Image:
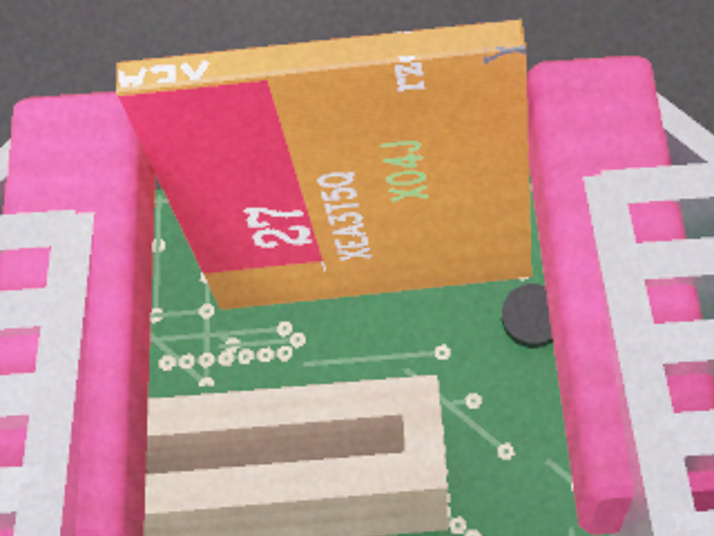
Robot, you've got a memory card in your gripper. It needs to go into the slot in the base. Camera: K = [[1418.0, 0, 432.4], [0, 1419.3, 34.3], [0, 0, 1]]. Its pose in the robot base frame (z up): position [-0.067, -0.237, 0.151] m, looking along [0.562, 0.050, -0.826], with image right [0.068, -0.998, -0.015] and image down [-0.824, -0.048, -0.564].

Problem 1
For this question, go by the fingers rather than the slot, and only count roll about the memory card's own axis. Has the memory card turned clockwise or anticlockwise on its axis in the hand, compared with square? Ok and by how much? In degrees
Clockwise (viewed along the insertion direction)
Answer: 0°
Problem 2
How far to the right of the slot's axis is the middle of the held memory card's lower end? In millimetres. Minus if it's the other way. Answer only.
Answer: 11.8
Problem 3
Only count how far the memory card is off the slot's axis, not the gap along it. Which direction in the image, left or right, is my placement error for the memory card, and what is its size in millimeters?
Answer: Right, 11.8 mm
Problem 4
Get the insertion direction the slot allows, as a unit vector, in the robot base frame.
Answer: [0.00, 0.00, -1.00]
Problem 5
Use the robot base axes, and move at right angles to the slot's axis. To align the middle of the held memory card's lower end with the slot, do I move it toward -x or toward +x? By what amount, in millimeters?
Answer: 4.2 mm -x
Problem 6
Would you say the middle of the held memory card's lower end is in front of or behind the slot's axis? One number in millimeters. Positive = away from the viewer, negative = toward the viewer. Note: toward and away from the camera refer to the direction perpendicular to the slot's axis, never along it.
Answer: 0.4
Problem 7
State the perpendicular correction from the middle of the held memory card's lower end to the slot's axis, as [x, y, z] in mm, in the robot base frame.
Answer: [-4.2, 11.1, 0.0]
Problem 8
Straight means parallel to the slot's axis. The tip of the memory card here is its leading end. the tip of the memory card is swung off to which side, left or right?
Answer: right
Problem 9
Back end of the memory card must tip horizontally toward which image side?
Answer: Right
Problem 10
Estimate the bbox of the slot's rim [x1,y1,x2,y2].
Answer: [126, 414, 405, 476]
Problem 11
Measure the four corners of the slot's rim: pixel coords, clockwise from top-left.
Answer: (128, 437), (402, 414), (405, 452), (126, 476)
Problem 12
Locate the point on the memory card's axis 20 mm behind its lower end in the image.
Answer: (344, 154)
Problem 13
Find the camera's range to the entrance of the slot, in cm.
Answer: 13.7 cm
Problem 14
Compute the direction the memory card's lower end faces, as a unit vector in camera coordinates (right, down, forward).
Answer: [0.07, 0.56, 0.83]
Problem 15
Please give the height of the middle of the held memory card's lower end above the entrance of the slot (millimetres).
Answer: 28.0
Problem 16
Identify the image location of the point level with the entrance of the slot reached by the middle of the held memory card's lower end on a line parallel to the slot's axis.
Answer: (389, 408)
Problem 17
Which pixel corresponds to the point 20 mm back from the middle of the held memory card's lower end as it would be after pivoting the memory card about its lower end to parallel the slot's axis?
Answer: (360, 153)
